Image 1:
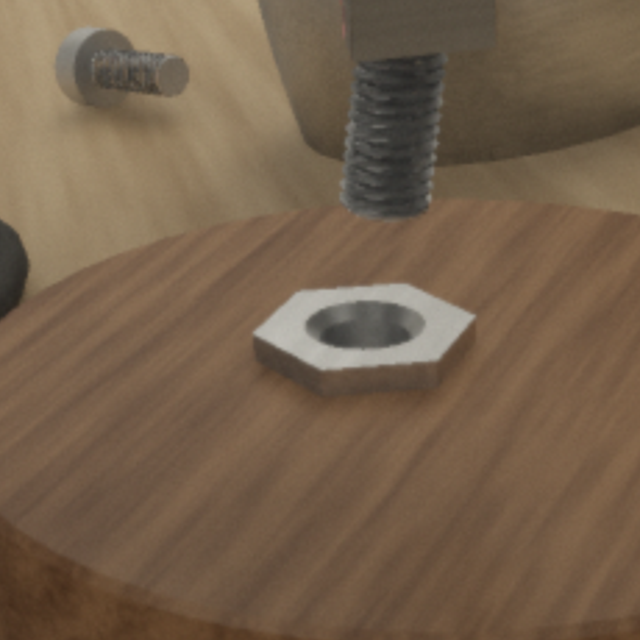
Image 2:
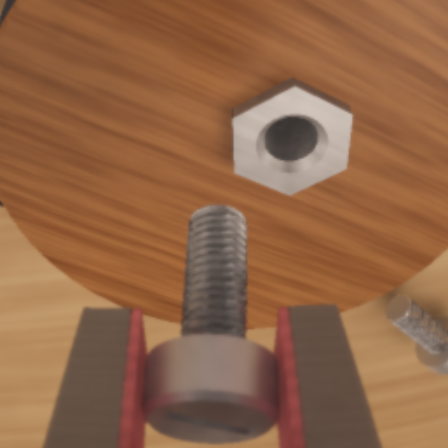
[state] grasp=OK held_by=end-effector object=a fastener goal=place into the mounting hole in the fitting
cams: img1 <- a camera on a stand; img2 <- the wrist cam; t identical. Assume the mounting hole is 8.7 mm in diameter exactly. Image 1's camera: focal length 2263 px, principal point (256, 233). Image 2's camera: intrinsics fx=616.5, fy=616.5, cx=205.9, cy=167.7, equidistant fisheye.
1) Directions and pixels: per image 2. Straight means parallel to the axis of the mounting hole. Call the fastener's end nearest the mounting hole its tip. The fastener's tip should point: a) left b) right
a

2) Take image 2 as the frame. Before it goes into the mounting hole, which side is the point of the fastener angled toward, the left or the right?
It's angled toward the right.

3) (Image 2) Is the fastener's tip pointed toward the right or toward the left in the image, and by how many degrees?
Toward the right, 3°

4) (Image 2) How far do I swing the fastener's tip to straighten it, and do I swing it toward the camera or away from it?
6°, away from the camera

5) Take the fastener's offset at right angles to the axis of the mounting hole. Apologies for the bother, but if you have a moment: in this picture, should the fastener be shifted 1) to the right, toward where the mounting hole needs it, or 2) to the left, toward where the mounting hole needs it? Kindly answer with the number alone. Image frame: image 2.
1

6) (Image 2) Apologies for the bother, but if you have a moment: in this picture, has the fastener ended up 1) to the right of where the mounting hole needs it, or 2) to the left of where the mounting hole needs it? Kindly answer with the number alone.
2

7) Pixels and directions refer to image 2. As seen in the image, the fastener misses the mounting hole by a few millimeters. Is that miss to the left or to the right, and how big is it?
To the left, 12 mm
